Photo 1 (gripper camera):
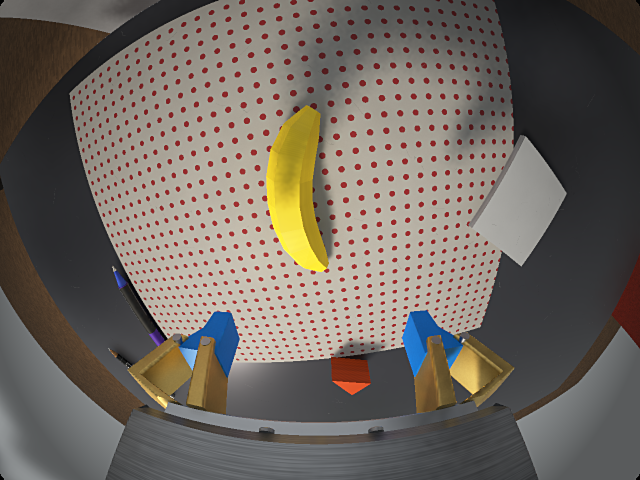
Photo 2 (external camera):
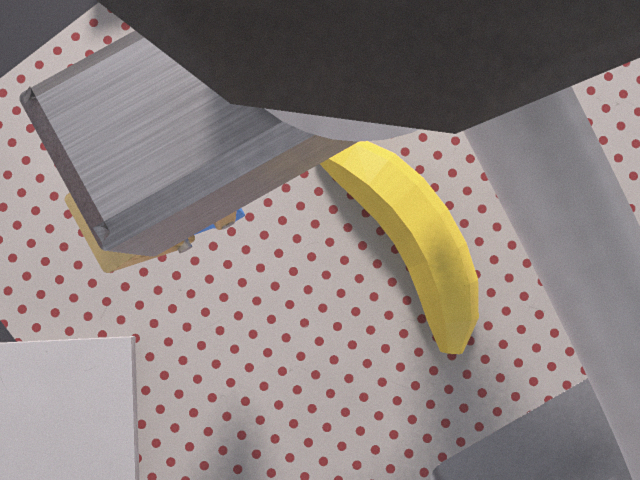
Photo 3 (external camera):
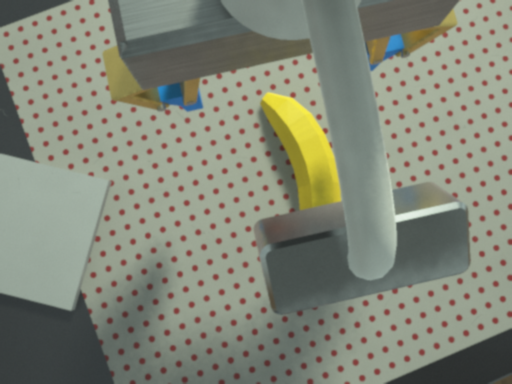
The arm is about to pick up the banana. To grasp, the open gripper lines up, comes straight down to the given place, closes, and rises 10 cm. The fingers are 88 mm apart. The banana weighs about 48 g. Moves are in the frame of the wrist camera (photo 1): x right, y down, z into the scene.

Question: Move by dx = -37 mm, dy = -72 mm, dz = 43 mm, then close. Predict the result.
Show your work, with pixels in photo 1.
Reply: Open fingertips: (205, 202) and (331, 198)
Their height above the table: 9 mm
Way in: clear.
The fingers overlap it by 16 mm from their tips.
Width at the pads: 29 mm
Once gripped, the pads press on it head-on.
Weight: about 48 g
Center of mass: (296, 200), 4 mm horizontally from the middle of where it's gripped
The pads can hold that.
Answer: It's held firmly, and lifts cleanly.

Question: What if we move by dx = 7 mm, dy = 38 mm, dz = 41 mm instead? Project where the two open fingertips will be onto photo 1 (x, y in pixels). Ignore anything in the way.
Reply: (267, 357) and (391, 355)

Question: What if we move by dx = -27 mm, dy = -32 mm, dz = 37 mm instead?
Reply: (214, 259) and (347, 259)

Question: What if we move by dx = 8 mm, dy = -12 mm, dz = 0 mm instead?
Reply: (248, 305) and (421, 302)

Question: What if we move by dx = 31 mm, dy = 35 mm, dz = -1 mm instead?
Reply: (297, 387) and (449, 374)

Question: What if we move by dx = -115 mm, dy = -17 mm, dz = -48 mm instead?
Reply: (37, 290) and (130, 314)

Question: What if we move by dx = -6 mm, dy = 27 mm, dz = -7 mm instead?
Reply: (226, 376) and (394, 378)

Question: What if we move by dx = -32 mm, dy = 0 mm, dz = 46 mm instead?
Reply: (215, 302) and (338, 305)

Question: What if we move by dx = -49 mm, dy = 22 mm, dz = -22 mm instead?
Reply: (145, 366) and (309, 390)
